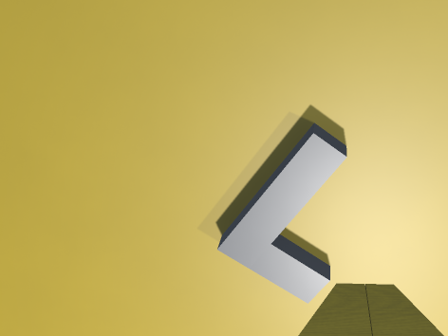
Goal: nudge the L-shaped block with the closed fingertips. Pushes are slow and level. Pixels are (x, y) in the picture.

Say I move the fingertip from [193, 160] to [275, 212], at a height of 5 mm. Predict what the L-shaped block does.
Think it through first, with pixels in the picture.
In the picture, it goes mostly right.
The center of mass is at [283, 221].
The push's line passes through the center of mass.
Pushing right, through the center of mass, slides it with almost no turn.
Answer: It slides along with almost no turn.
